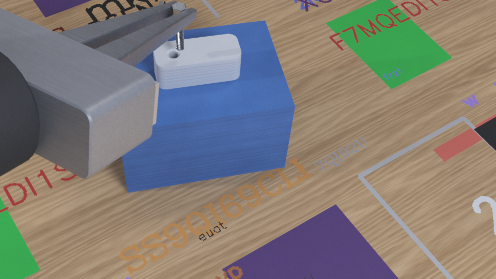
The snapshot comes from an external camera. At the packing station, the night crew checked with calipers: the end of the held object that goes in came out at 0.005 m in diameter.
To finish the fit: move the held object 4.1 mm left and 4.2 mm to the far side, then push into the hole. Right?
No. Swing the held object's upper end 5.7 degrees to the near side, pivoting on its tip. Then make that move, and guide it straight in.

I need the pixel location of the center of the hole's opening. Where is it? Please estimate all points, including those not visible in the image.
(173,53)

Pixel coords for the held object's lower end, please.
(180,48)

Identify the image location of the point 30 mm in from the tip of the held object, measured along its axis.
(179,8)

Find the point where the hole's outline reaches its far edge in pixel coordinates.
(173,49)

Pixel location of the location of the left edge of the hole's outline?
(168,53)

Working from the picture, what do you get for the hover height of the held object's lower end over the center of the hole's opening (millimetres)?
8.7 mm

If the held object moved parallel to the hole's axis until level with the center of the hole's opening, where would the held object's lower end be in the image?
(180,58)

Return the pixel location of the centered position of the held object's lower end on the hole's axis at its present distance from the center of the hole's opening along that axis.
(173,43)

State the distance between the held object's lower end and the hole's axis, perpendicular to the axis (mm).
5.9 mm
